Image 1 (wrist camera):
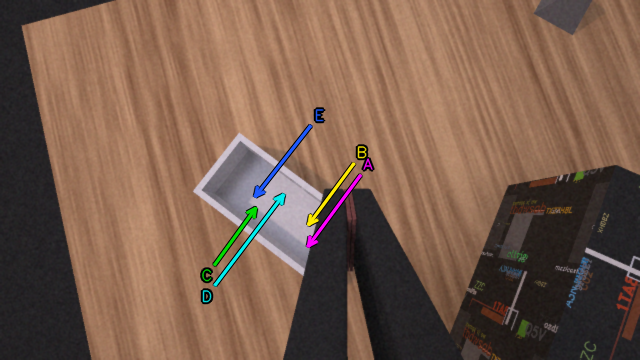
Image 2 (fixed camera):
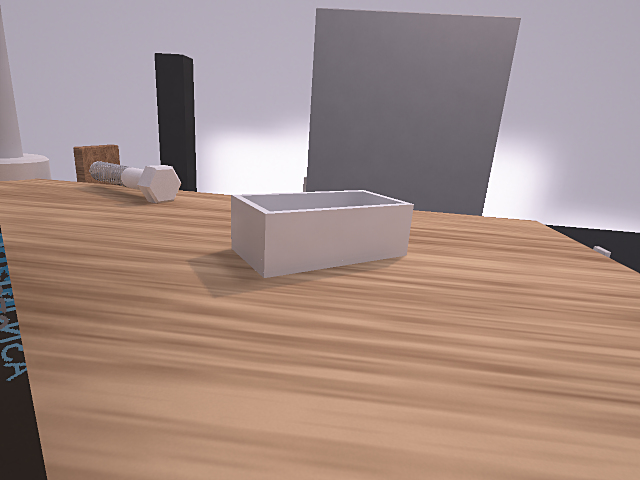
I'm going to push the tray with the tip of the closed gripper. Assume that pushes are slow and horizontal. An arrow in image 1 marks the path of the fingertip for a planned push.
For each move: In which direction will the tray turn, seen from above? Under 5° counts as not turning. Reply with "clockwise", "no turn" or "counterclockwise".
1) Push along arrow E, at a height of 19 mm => counterclockwise
